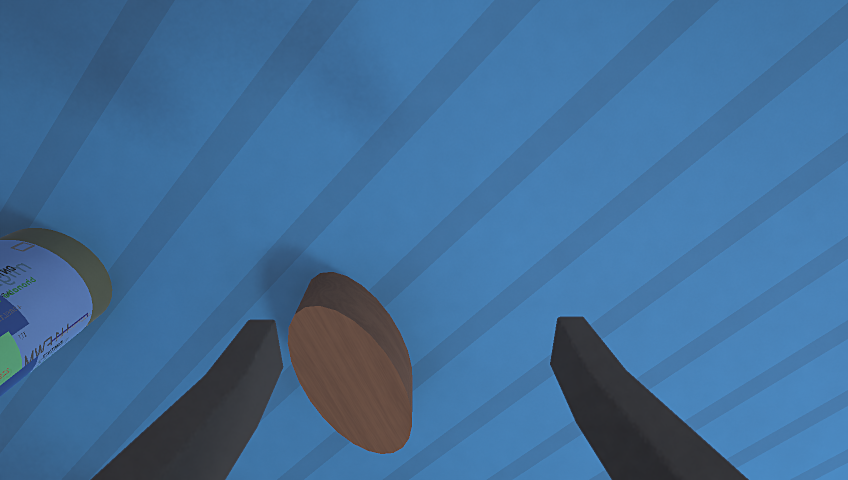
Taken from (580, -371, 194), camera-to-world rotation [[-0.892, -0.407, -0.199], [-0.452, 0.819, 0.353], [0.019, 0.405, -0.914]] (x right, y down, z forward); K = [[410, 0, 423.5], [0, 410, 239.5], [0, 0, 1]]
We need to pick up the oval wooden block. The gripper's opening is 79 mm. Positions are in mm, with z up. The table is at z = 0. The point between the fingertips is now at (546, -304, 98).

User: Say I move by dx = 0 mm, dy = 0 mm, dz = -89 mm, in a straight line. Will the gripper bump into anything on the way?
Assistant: No

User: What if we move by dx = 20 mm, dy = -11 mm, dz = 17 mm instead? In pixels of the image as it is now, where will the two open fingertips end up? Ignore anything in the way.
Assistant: (190, 326) and (532, 322)

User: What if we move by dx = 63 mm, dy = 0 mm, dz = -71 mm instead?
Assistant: (185, 181) and (376, 180)

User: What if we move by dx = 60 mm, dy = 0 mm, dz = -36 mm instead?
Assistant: (140, 212) and (374, 211)
